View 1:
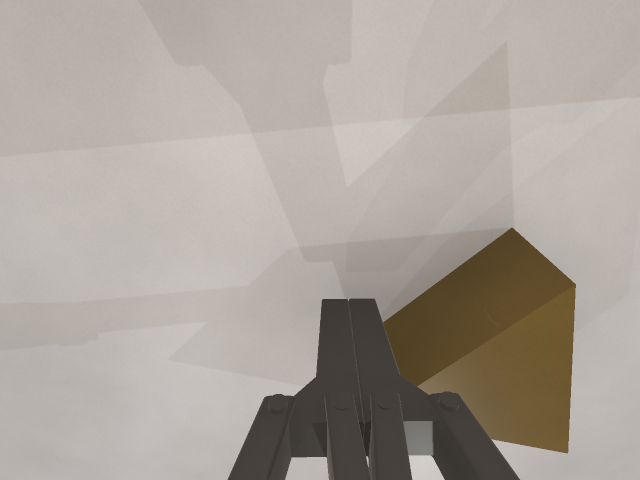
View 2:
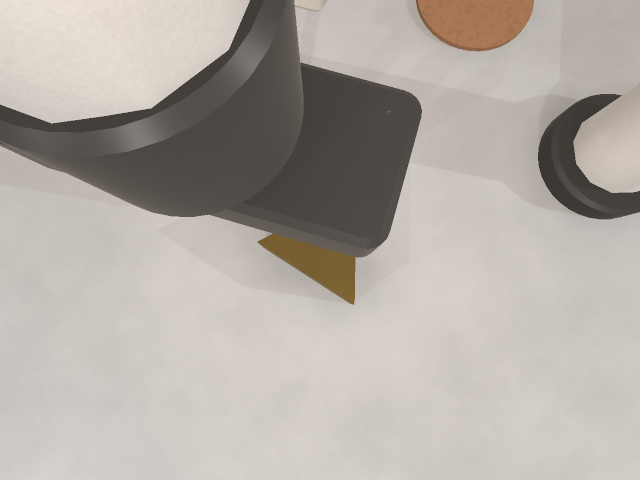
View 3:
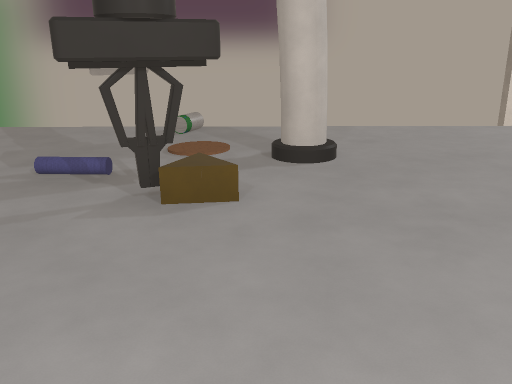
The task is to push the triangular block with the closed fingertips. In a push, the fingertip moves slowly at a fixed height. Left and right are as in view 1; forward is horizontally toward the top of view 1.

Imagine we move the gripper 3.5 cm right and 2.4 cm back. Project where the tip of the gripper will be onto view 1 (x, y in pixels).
(438, 364)

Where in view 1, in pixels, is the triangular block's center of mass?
(479, 352)

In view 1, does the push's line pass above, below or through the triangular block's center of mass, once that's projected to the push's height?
Below it

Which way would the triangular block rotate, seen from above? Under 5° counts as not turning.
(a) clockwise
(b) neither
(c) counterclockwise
c
